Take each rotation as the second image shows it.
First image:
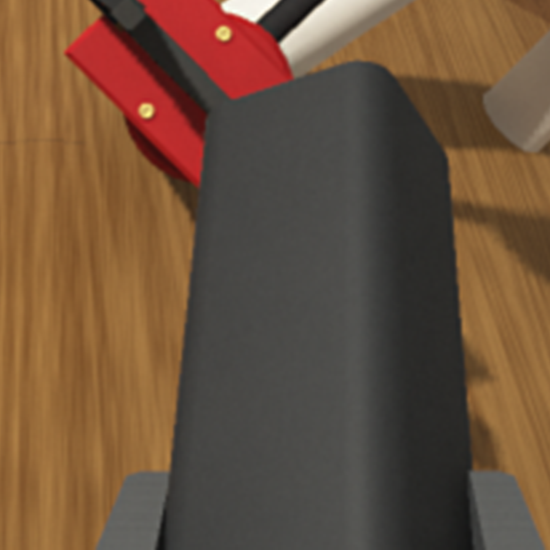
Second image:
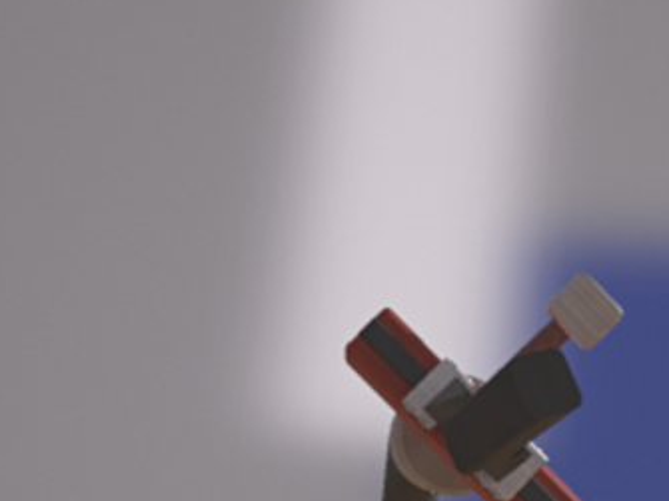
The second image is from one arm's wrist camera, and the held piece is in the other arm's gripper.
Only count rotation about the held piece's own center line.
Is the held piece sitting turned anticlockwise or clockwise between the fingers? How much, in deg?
clockwise, 26°
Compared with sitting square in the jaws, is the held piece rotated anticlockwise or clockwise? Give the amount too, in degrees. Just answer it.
clockwise, 26°
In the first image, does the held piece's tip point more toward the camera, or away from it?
away
